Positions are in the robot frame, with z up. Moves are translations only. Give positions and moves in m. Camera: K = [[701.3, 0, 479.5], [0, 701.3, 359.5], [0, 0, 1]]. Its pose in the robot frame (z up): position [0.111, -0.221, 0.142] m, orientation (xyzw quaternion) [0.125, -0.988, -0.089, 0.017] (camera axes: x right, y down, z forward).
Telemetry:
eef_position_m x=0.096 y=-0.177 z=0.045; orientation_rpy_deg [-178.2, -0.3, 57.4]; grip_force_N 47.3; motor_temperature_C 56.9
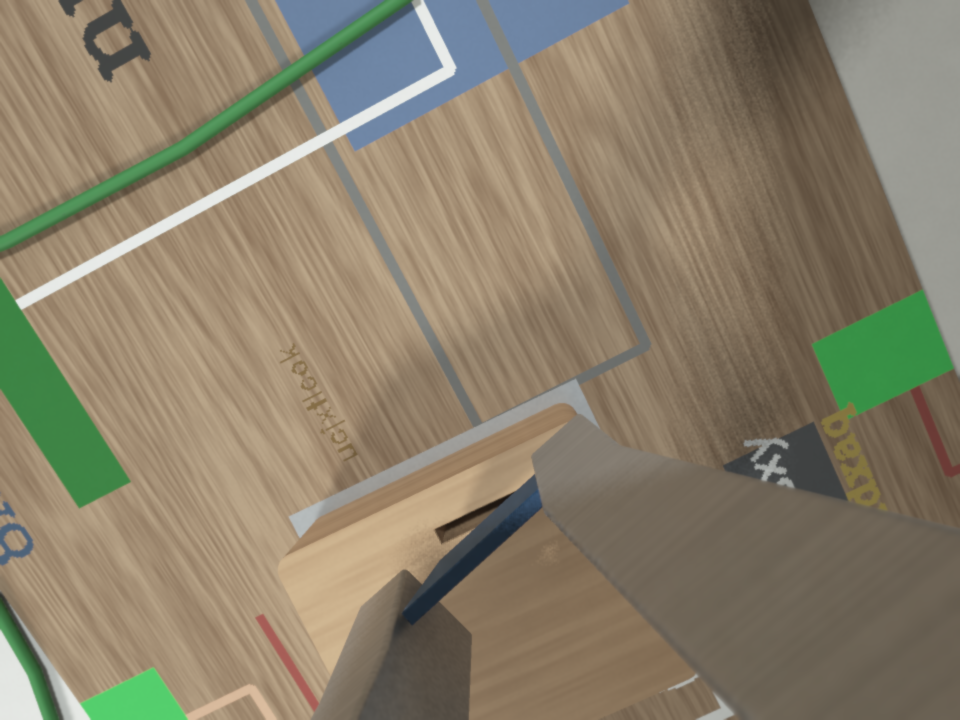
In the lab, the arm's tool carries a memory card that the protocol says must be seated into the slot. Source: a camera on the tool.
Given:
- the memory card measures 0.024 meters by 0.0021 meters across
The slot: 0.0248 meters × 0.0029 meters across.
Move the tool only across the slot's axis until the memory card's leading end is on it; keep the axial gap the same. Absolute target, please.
x=0.095 y=-0.178 z=0.045
